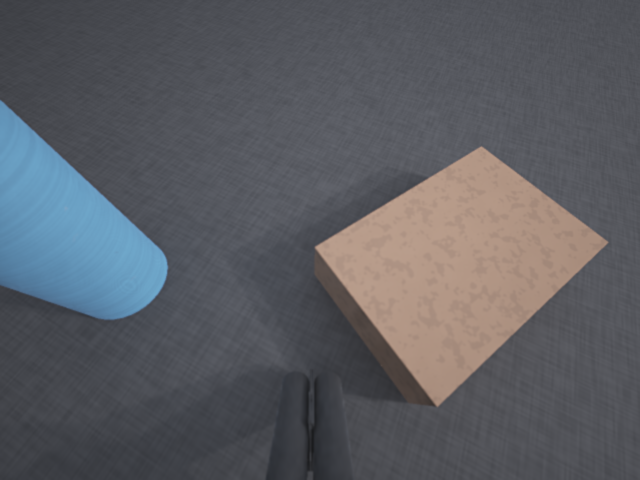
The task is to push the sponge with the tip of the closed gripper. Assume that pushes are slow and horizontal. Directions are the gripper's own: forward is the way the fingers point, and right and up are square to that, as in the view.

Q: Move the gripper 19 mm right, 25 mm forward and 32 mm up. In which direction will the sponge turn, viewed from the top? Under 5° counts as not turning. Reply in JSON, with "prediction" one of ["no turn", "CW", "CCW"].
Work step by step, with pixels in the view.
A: The push goes from [311, 388] to [356, 285].
In the view, it goes mostly up.
The center of mass is at [449, 259]. Projected to the push's height, it's at [444, 264].
The push's line passes left of the center of mass.
Pushing up, left of the center of mass, turns it clockwise.
Answer: {"prediction": "CW"}
